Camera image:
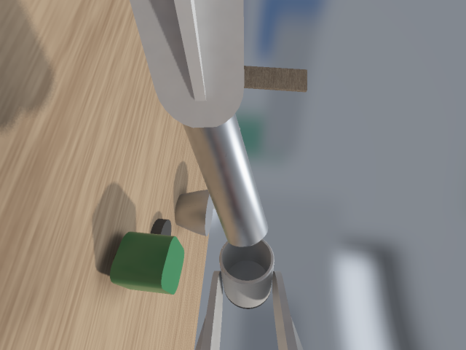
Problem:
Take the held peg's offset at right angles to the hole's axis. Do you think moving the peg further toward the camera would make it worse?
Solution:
No

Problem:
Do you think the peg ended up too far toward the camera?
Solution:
No

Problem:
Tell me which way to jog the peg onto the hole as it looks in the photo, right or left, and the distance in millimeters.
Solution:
Left, 0.9 millimeters

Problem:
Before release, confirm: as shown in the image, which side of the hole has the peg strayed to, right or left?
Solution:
Right

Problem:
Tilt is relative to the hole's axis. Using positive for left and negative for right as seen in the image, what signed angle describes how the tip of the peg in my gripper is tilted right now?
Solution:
-15°

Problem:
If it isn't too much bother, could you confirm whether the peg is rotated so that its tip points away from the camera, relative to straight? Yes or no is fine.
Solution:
No
